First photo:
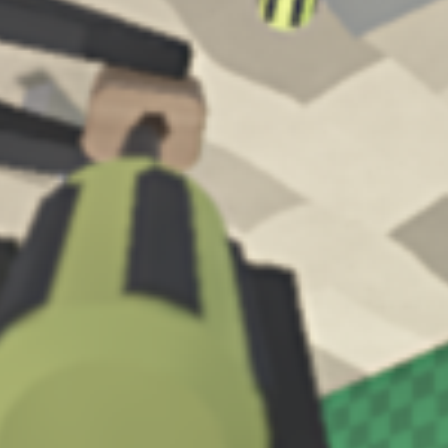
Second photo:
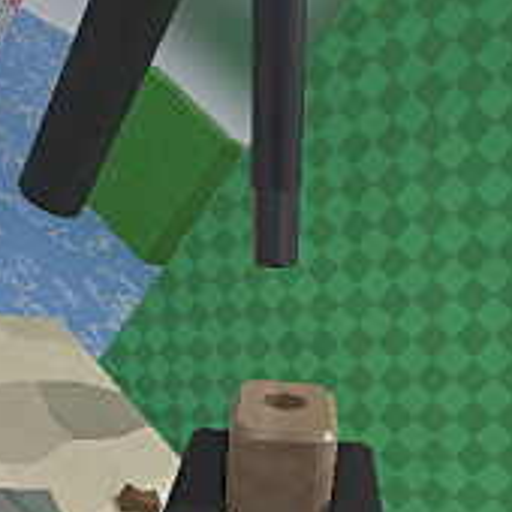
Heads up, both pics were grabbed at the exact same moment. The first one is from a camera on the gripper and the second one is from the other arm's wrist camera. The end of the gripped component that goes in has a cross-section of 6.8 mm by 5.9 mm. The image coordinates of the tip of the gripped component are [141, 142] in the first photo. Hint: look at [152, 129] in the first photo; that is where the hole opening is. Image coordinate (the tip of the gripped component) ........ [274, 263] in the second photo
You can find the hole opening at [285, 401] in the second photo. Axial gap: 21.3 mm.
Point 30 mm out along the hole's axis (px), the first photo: [152, 177]
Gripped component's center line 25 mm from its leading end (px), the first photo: [137, 178]
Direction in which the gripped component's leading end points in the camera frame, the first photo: [0.09, -0.33, 0.94]
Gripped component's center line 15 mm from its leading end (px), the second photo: [276, 147]
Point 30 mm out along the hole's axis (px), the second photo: [302, 197]
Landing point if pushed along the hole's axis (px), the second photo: [264, 405]
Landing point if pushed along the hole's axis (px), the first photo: [141, 111]

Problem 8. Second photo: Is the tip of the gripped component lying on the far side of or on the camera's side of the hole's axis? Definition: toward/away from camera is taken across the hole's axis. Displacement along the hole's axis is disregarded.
Camera's side

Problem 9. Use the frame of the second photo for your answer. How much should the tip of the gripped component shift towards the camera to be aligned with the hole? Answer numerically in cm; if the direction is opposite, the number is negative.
-0.24

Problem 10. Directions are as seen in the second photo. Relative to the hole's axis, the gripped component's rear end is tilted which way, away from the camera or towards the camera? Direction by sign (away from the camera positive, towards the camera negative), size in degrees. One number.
-1

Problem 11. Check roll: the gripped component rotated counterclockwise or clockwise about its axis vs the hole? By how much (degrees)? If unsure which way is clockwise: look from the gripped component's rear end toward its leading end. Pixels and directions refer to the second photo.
Hard to tell from this view: somewhere between 12° clockwise and 17° counterclockwise. A closer look or another angle would help.
